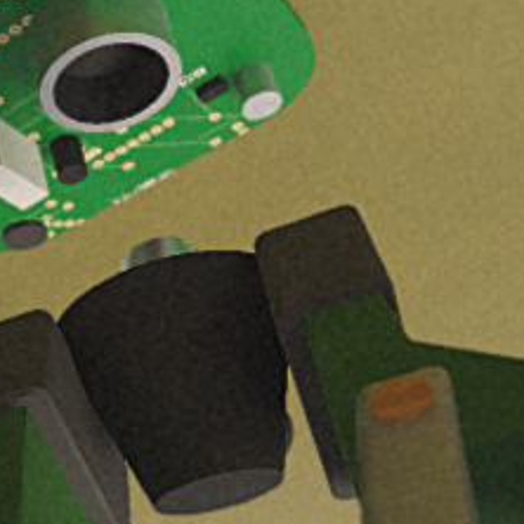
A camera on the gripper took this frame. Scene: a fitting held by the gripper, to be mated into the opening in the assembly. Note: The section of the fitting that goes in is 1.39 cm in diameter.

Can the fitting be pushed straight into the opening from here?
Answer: Yes. It's lined up and straight, so push it straight in.
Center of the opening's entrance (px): (111, 85)
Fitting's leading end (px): (157, 255)
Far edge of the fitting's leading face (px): (161, 271)
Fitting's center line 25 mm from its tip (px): (210, 459)
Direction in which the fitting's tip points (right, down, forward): [-0.21, -0.91, 0.35]
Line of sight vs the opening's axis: 52°
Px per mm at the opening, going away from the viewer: 5.3
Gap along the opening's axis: 24.5 mm
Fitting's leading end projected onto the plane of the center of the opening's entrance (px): (112, 84)
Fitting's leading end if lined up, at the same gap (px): (156, 257)
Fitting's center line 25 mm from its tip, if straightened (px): (210, 459)
